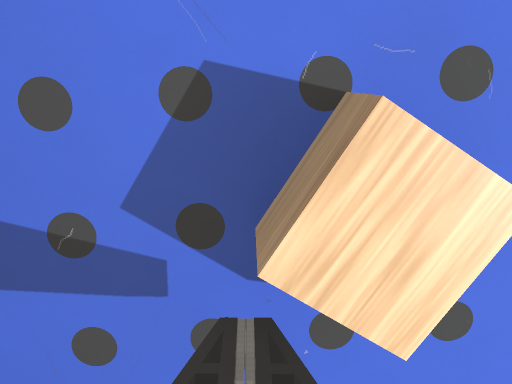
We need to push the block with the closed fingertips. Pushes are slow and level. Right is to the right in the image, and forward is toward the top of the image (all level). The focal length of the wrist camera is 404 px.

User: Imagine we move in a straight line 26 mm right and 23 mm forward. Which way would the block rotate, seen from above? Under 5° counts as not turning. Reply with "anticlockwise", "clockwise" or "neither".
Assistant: neither

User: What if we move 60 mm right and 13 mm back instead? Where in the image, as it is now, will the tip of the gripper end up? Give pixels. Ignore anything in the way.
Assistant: (472, 378)

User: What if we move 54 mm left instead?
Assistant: (31, 340)

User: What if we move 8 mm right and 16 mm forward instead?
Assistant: (277, 282)
